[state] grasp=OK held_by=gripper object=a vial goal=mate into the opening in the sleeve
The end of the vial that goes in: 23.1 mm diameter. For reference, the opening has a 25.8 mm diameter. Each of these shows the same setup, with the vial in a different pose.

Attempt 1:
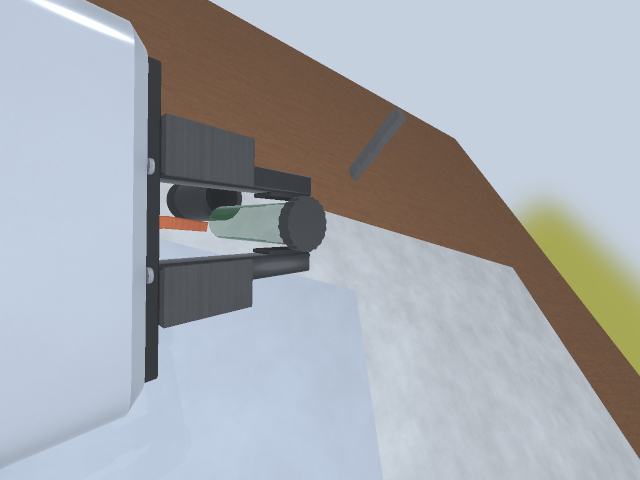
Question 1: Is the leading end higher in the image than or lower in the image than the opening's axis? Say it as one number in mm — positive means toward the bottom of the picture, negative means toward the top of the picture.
18.4

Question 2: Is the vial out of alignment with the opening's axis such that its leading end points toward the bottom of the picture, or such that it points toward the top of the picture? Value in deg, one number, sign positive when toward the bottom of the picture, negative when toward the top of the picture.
-0.5

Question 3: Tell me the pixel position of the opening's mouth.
[222, 197]

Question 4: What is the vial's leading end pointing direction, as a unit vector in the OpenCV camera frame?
[-0.73, -0.02, 0.68]

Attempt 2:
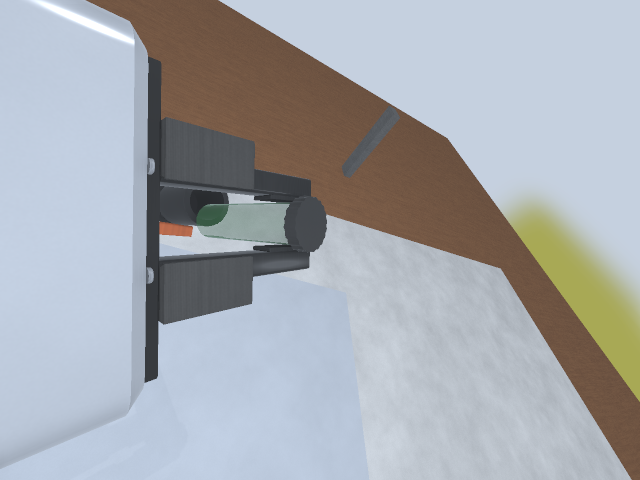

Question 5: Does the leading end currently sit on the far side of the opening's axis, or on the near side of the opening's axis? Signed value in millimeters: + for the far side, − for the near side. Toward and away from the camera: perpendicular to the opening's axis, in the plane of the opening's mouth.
0.1

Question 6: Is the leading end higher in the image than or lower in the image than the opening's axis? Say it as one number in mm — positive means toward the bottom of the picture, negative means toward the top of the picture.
13.3

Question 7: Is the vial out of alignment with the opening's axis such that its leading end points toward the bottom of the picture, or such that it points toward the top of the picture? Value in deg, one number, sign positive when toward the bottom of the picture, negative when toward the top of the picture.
-0.7

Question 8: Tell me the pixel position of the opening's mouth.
[207, 201]

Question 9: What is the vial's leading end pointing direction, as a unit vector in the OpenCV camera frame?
[-0.82, -0.04, 0.57]

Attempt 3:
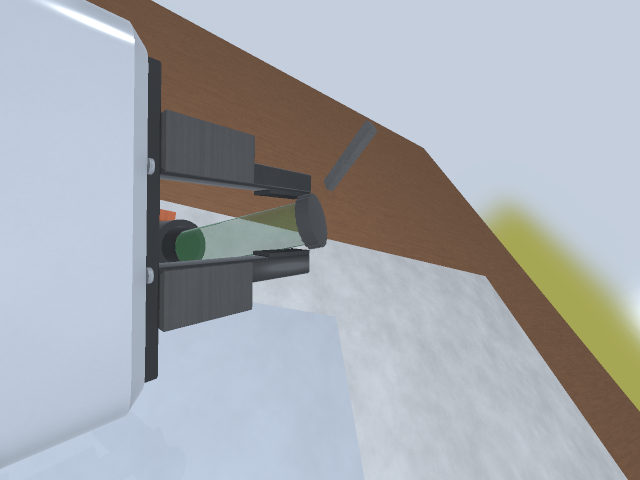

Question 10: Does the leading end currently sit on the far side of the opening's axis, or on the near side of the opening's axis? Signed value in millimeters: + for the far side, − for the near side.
-0.7

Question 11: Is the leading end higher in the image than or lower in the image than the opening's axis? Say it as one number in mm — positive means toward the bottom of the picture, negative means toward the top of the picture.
2.0

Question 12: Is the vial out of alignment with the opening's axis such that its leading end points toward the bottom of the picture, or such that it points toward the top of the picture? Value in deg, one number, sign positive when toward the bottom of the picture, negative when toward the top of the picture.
10.3

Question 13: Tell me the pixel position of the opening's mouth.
[182, 245]

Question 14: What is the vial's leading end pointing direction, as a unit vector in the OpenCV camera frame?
[-0.93, 0.20, 0.31]

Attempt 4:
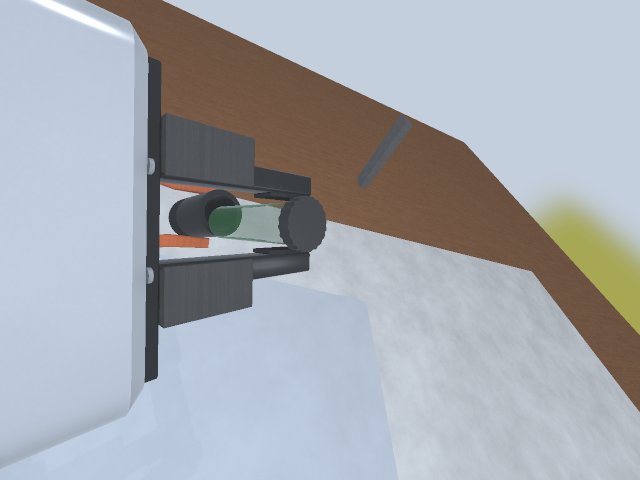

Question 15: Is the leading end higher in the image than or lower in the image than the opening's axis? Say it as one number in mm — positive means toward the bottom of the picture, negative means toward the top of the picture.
7.0

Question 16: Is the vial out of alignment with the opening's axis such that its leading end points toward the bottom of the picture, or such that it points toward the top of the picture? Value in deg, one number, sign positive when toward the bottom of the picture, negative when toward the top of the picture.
-4.0

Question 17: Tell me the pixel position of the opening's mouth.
[221, 212]

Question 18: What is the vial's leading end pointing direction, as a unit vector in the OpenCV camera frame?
[-0.73, -0.02, 0.68]

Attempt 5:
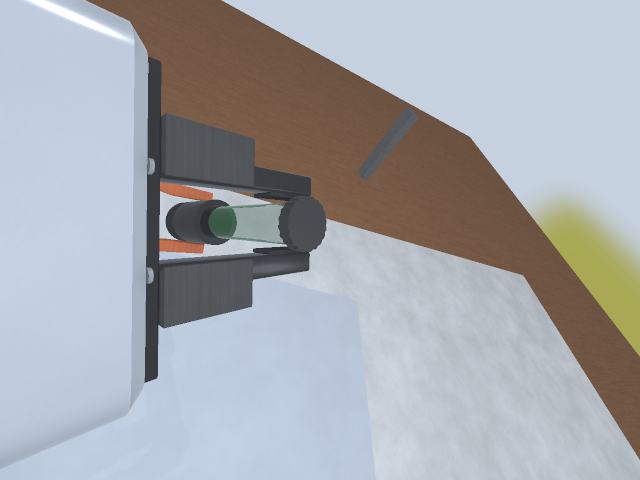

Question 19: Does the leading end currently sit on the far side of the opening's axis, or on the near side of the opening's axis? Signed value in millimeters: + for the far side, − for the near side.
0.0

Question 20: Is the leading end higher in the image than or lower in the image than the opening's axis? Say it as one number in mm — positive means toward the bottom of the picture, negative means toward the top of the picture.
0.0

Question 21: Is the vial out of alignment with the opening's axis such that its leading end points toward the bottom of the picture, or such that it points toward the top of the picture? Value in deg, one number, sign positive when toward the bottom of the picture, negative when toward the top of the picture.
0.0

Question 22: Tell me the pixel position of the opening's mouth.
[216, 222]

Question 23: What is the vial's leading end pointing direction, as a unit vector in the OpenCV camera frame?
[-0.73, -0.02, 0.68]
